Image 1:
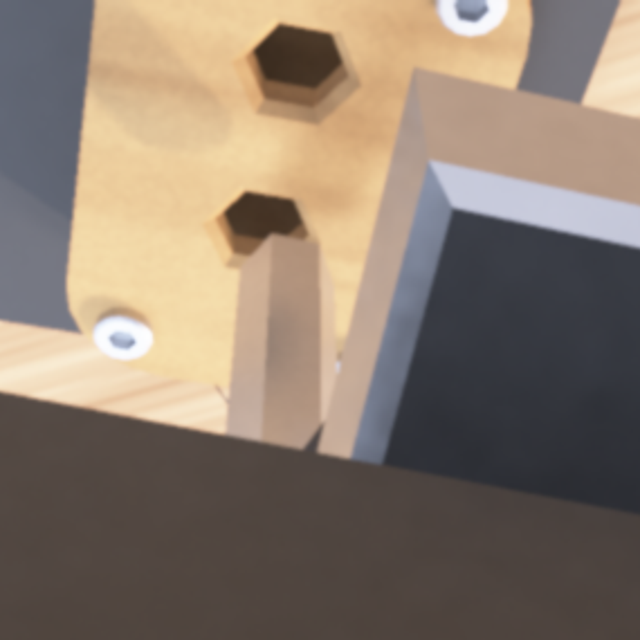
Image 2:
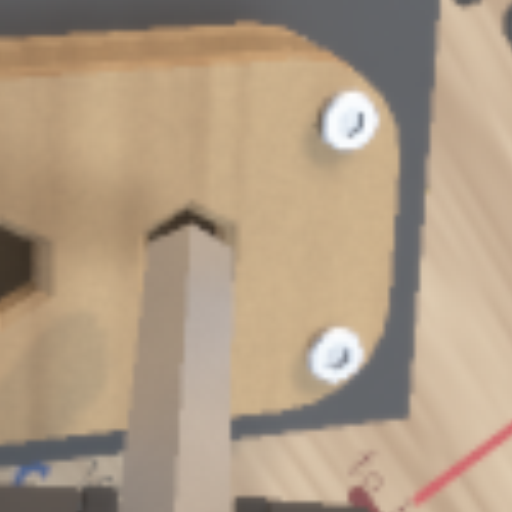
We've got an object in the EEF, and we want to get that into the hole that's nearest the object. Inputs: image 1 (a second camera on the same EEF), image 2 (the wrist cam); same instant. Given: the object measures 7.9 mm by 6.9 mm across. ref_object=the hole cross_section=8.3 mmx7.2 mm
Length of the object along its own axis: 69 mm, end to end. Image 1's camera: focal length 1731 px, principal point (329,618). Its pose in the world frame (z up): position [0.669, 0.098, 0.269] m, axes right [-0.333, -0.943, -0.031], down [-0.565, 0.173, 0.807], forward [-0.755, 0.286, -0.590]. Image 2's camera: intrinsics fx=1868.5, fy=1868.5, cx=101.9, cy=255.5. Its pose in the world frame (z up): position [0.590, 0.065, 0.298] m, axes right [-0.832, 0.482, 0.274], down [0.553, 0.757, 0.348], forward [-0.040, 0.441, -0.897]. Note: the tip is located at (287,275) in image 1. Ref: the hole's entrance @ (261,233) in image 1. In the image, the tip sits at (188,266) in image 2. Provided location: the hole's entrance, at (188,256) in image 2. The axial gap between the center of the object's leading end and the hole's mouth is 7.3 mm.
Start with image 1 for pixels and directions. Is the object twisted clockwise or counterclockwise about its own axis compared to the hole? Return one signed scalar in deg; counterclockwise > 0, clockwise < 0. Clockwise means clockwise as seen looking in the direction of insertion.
-1

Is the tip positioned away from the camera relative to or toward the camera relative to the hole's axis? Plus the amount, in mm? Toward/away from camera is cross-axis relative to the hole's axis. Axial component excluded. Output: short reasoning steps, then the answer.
Image 1: tip at (287,275), hole at (261,233)
Image 2: tip at (188,266), hole at (188,256)
Let g be the gap along the axis, d the offset away from image 1's camera, and s the offset to the right in image 1
s ≈ 2.4 mm
In image 1 it looks 3.2 mm out along the axis: 0.66 g + 0.75 d - 0.01 s = 3.2
In image 2 it looks -0.5 mm across the axis (right is positive): 0.83 d + 0.55 s = -0.5
Solving: g = 7.4 mm, d = -2.2 mm
So: 2.2 mm toward

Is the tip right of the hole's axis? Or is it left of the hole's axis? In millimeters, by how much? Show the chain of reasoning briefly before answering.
Tip at (287,275), hole at (261,233)
Gap along the axis ≈ 7.3 mm
Pushed straight in, it lands at (291,215)
Its miss has a component of 28.1 px right
Scale that way ≈ 11.76 px/mm
Offset = 28.1 / 11.76 = 2.4 mm
So: 2.4 mm right

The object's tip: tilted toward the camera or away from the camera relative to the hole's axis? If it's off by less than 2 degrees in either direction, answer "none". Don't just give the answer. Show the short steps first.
If it were straight, the object would be seen about 43° from end-on
It's seen about 23° from end-on
Its tail end leans 43 - 23 = 20° toward the camera, so its tip points away from the camera
So: Away
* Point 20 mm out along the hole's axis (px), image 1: (248,405)
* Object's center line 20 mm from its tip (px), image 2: (182,373)
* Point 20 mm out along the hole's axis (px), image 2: (270,346)
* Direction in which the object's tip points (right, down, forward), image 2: [0.06, -0.39, 0.92]
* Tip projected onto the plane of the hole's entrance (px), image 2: (161,236)

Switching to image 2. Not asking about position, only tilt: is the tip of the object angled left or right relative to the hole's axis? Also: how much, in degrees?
20 degrees right

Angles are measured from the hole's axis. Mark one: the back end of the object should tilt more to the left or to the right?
right
